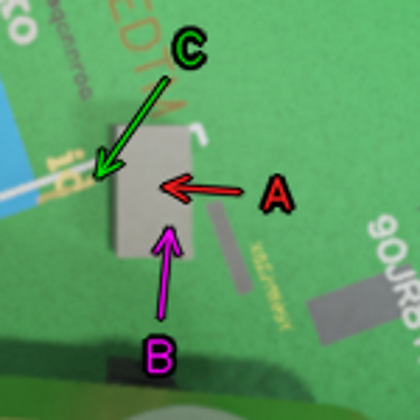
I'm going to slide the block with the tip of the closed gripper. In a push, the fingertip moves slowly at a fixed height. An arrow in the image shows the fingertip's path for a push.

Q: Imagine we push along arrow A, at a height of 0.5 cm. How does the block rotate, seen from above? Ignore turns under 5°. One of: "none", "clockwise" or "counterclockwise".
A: none
